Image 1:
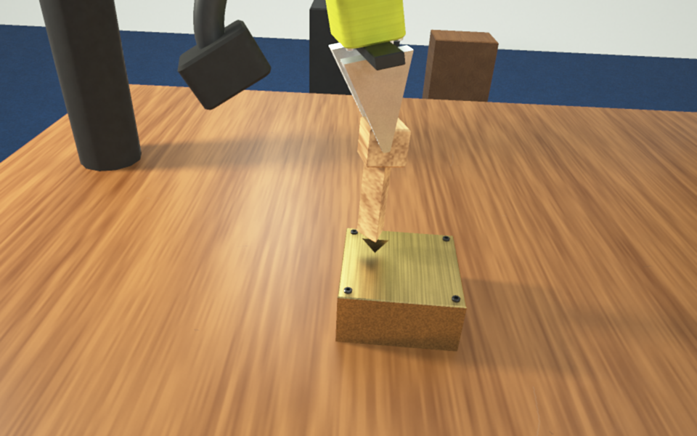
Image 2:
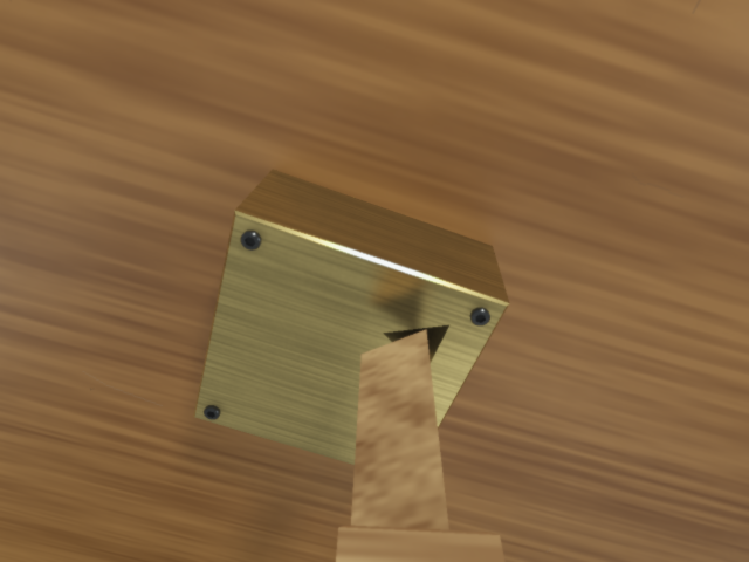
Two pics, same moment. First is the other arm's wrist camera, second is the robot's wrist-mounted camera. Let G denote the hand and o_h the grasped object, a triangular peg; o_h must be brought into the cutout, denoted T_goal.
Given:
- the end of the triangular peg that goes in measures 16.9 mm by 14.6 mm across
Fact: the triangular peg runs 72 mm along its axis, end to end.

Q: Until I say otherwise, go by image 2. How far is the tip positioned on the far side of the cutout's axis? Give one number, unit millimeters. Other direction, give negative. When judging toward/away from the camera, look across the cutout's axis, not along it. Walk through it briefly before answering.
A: Image 2: tip at (401, 353), cutout at (419, 344)
Image 1: tip at (371, 235), cutout at (375, 243)
Let g be the gap along the axis, d the offset away from image 2's camera, and s the offset to the right in image 2
s ≈ -4.2 mm
In image 2 it looks 2.3 mm out along the axis: 0.6 g + 0.8 d + 0.02 s = 2.3
In image 1 it looks -2.6 mm across the axis (right is positive): 0.94 d - 0.35 s = -2.6
Solving: g = 9.7 mm, d = -4.3 mm
So: -4.3
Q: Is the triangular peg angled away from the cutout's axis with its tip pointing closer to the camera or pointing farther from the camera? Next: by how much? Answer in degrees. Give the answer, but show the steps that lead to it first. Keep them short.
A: Tip at (401, 353)
30 mm back along its center line: (406, 459)
If it were straight, that would be at (396, 452)
The difference has a component of 6.6 px farther from the camera
At about 3.71 px/mm, that's 6.6 / 3.71 = 1.8 mm
Its rear end leans asin(1.8 / 30) = 3° that way, so its tip points closer to the camera
So: Closer, 3°
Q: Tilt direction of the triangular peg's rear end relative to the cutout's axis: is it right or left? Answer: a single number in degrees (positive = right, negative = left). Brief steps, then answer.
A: Tip at (401, 353)
30 mm back along its center line: (406, 459)
If it were straight, that would be at (396, 452)
The difference has a component of 10.3 px right
At about 5.33 px/mm, that's 10.3 / 5.33 = 1.9 mm
Its rear end leans asin(1.9 / 30) = 4° that way, so its tip points left
So: +4
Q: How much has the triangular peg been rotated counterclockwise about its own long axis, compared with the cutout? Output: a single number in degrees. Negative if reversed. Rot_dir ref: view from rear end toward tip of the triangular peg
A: +15
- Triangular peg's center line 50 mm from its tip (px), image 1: (380, 159)
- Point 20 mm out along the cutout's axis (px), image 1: (377, 217)
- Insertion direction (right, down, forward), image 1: [-0.04, 0.84, 0.54]
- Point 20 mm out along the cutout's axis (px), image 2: (418, 397)
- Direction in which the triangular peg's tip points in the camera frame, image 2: [0.02, -0.54, 0.84]
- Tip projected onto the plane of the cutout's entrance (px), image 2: (403, 330)
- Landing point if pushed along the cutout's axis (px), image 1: (370, 248)
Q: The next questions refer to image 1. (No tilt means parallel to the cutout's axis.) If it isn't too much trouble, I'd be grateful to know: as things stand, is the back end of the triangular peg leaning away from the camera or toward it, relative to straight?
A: Away
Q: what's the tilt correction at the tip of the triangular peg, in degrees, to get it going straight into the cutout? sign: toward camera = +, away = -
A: -5°
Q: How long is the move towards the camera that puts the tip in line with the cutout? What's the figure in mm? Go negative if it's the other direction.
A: -5.5
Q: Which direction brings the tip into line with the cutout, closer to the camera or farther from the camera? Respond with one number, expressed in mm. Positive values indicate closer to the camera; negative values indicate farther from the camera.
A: -5.5
